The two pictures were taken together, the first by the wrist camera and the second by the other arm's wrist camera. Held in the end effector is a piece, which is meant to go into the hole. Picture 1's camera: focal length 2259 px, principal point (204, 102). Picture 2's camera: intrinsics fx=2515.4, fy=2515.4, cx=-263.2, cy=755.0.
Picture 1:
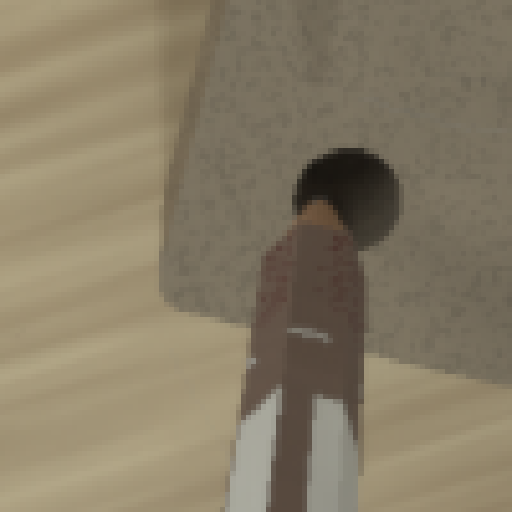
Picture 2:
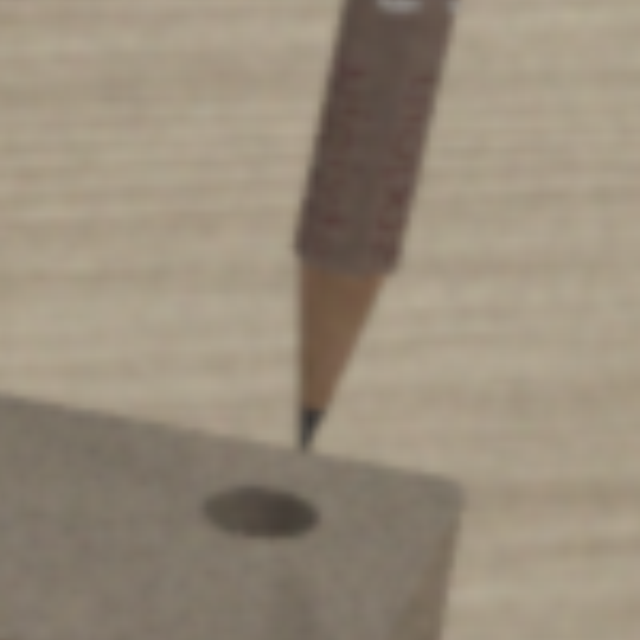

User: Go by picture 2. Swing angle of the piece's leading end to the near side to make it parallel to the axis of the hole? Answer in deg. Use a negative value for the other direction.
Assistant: -3

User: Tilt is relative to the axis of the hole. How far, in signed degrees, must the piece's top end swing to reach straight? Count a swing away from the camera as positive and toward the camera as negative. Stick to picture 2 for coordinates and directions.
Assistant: -3°

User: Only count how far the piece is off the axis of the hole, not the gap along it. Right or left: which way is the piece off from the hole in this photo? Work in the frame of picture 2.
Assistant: It's off to the right.

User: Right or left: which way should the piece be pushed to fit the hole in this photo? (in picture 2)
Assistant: It should be pushed to the left.

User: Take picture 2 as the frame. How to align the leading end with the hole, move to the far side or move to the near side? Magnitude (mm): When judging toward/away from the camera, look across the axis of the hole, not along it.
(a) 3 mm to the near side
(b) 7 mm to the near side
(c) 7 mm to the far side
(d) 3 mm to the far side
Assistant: d

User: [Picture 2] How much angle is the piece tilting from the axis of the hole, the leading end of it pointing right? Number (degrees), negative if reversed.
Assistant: -5
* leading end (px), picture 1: (321, 198)
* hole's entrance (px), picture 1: (347, 200)
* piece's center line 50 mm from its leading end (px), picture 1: (300, 417)
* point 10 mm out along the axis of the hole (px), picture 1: (353, 231)
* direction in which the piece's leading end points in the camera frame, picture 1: [0.08, -0.31, 0.95]
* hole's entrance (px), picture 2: (260, 512)
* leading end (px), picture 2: (303, 448)
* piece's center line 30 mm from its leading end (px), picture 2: (369, 142)
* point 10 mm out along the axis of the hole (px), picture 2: (271, 420)
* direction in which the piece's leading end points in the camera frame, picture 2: [-0.09, 0.86, 0.50]
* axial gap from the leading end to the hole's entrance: 9 mm
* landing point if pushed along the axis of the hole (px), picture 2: (293, 529)
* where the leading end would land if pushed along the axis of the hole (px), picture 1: (317, 173)
